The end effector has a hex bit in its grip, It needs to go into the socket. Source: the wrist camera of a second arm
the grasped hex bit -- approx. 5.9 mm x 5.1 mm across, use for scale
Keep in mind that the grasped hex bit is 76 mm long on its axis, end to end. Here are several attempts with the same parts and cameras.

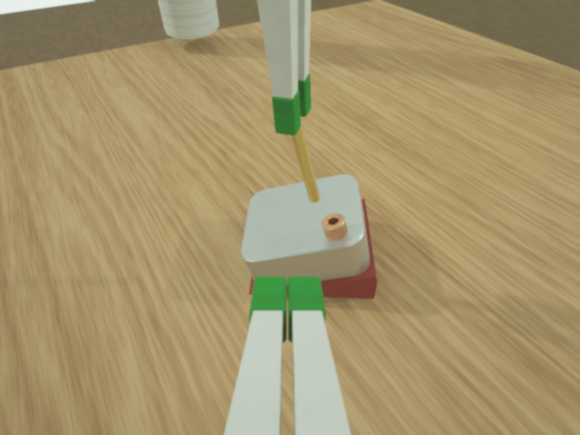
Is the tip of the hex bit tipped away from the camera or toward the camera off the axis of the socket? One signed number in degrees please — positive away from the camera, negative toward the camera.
-6

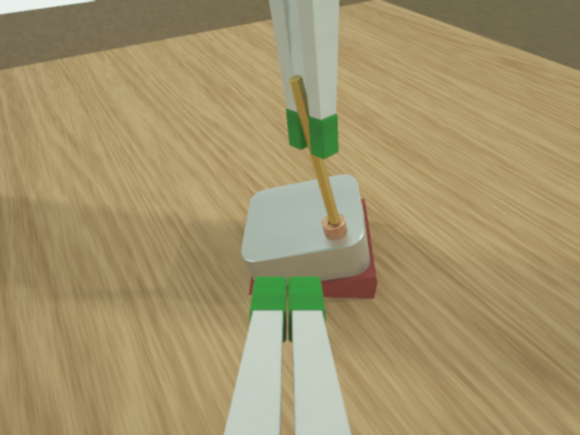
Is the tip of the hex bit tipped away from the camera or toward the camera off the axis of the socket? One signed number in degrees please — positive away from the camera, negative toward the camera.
-2
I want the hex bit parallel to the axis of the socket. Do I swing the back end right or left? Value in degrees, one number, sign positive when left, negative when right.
0

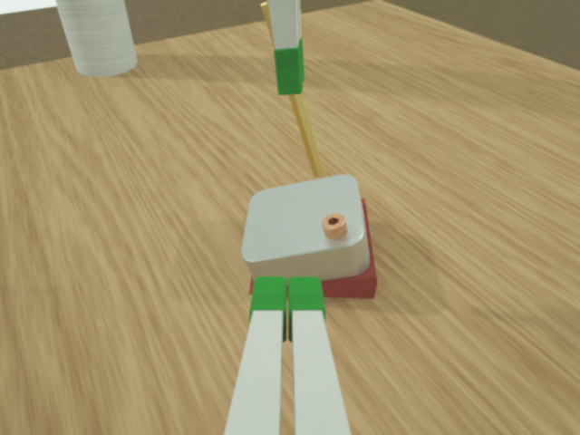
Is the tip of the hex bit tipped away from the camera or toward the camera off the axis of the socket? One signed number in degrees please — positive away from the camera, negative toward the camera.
-8
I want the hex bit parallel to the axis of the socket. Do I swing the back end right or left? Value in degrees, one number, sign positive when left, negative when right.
-1

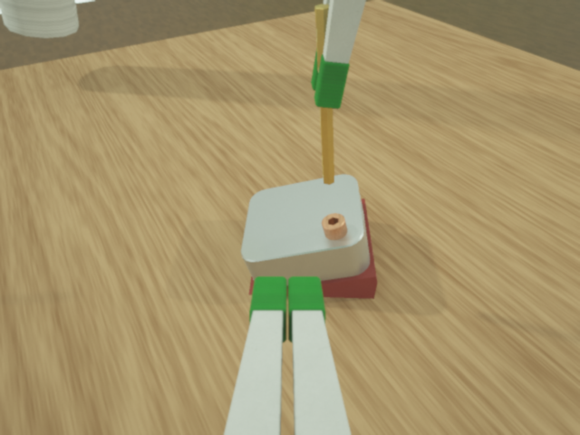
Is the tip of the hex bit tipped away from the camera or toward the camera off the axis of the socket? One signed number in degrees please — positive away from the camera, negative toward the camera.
1
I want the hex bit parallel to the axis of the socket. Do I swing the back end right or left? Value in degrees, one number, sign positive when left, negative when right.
10

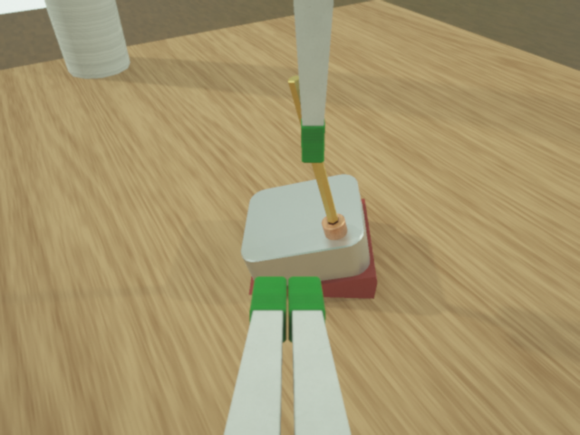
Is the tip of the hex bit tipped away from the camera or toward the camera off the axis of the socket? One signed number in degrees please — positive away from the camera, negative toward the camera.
0
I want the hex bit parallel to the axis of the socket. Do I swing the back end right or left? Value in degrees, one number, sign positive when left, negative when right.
0

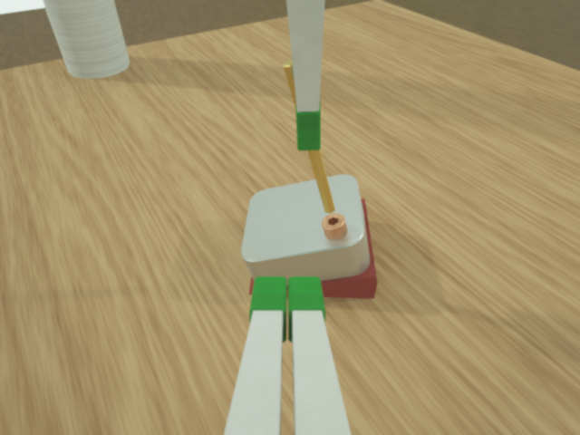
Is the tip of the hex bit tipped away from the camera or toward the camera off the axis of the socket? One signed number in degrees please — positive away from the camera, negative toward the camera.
0
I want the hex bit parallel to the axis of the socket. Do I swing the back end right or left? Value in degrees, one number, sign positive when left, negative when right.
0
